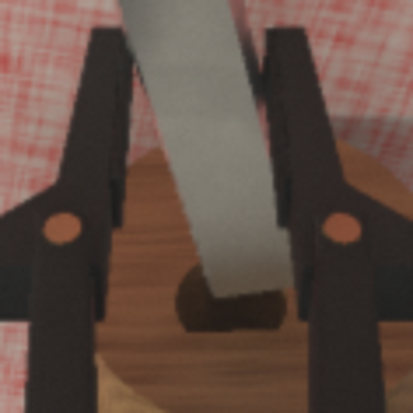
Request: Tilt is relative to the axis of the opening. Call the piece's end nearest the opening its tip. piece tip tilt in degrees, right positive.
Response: 9.6

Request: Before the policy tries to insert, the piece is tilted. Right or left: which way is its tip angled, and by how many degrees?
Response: Right, 9.6 degrees

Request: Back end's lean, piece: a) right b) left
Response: b

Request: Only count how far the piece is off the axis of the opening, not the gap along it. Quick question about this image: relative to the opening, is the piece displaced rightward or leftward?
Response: It's displaced rightward.

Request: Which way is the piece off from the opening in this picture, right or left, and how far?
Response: Right, 5.5 mm
